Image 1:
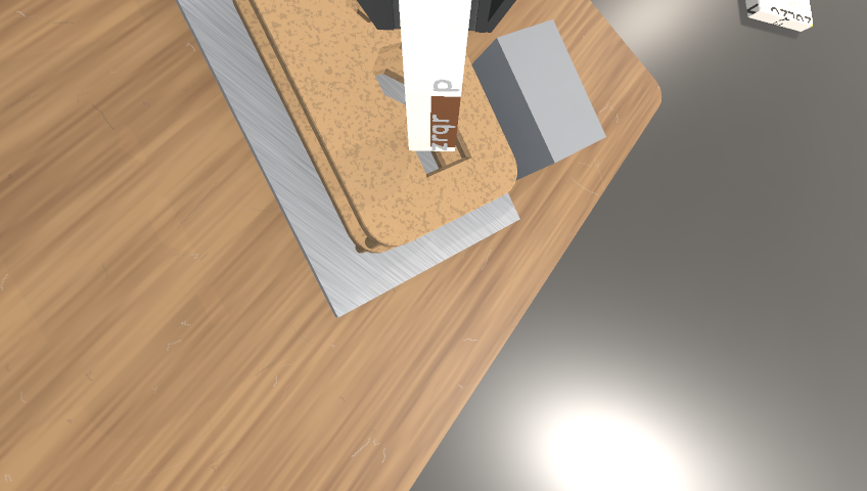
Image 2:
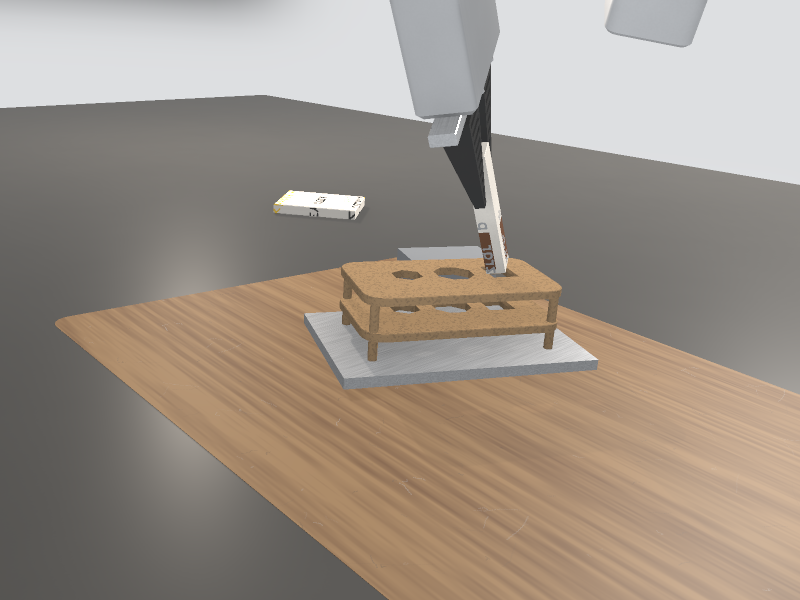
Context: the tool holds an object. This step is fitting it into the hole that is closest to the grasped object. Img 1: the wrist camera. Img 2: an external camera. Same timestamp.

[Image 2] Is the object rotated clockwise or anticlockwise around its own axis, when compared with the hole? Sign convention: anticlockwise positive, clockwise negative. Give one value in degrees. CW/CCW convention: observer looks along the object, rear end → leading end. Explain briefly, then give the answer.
Across its leading end, its midline runs from [488, 266] to [507, 265]
Matched to the hole, that would run from [488, 269] to [506, 262]
So it's rolled about 32° clockwise
Answer: -32

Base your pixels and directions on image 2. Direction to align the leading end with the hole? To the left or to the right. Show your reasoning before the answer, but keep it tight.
Leading end at [497, 265], hole at [499, 271]
Gap along the axis ≈ 4.8 mm
Pushed straight in, it lands at [496, 273]
Its miss has a component of 2.1 px to the left
Scale that way ≈ 1.8 px/mm
Offset = 2.1 / 1.8 = 1.2 mm
Answer: right

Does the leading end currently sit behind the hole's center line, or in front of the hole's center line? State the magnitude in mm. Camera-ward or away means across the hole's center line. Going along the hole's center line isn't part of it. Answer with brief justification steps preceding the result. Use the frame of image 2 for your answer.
Image 2: leading end at [497, 265], hole at [499, 271]
Image 1: leading end at [432, 137], hole at [440, 147]
Let g be the gap along the axis, d the offset away from image 2's camera, and s the offset to the right in image 2
s ≈ -1.2 mm
In image 2 it looks 3.2 mm out along the axis: 0.96 g + 0.28 d = 3.2
In image 1 it looks -4.0 mm across the axis (down is positive): 0.64 d + 0.77 s = -4.0
Solving: g = 4.7 mm, d = -4.8 mm
Answer: in front, 4.8 mm

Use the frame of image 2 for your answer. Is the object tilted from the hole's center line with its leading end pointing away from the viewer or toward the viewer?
away
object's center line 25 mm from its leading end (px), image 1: [433, 86]
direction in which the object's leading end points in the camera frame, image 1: [-0.01, 0.34, 0.94]
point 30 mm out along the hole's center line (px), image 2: [504, 219]
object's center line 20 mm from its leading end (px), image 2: [492, 236]
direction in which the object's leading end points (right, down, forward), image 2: [0.21, 0.77, 0.60]
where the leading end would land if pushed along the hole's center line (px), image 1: [426, 142]
